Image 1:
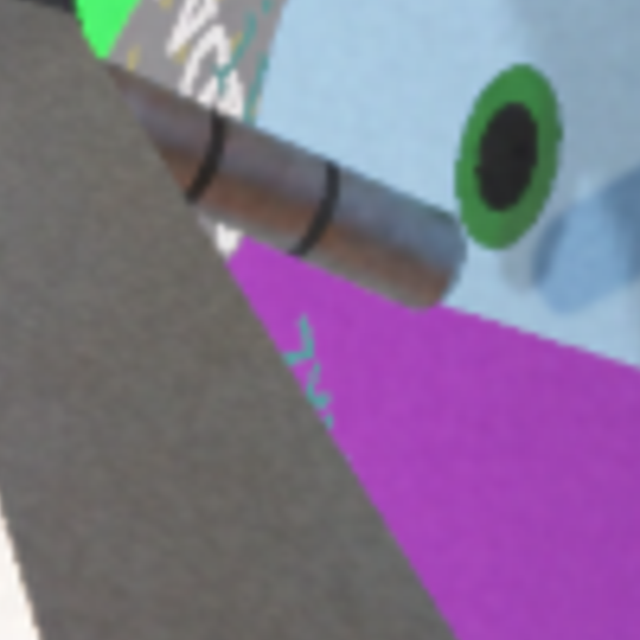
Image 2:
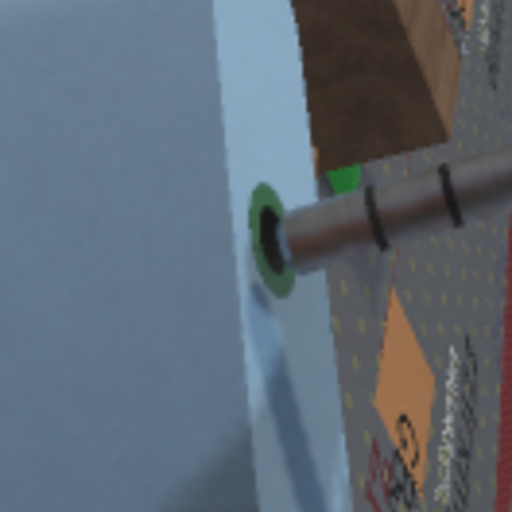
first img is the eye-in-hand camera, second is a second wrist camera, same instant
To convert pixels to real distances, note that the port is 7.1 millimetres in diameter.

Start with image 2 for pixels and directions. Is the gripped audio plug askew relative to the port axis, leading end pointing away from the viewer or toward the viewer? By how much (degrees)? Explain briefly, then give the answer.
If it were straight, the gripped audio plug would be seen about 70° from end-on
It's seen about 79° from end-on
Its rear end leans 79 - 70 = 9° away from the viewer, so its leading end points toward the viewer
So: 9° toward

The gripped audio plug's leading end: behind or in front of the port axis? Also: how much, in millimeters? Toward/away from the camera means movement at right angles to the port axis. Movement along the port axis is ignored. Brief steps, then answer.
Image 2: leading end at (284, 246), port at (272, 240)
Image 1: leading end at (447, 268), port at (506, 156)
Let g be the gap along the axis, d the offset away from image 2's camera, and s the offset downward in image 2
s ≈ 0.8 mm
In image 2 it looks 1.0 mm out along the axis: 0.93 g + 0.36 d = 1.0
In image 1 it looks 7.4 mm across the axis (down is positive): -0.95 d - 0.3 s = 7.4
Solving: g = 4.2 mm, d = -8.0 mm
So: 8.0 mm in front

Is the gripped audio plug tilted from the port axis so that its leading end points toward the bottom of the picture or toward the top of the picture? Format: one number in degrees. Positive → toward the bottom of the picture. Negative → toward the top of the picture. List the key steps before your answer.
Leading end at (284, 246)
20 mm back along its center line: (481, 186)
If it were straight, that would be at (479, 198)
The difference has a component of 11.2 px toward the top of the picture
At about 10.57 px/mm, that's 11.2 / 10.57 = 1.1 mm
Its rear end leans asin(1.1 / 20) = 3° that way, so its leading end points toward the bottom of the picture
So: 3

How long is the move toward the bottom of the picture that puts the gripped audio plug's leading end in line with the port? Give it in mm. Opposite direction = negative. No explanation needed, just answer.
-0.8
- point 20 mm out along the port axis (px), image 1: (216, 75)
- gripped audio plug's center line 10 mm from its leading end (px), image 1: (298, 202)
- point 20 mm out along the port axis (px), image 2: (457, 194)
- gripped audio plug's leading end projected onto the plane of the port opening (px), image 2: (245, 255)
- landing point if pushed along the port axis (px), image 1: (507, 284)

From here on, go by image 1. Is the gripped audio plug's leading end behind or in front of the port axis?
in front

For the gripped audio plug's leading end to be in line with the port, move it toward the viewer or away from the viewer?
away
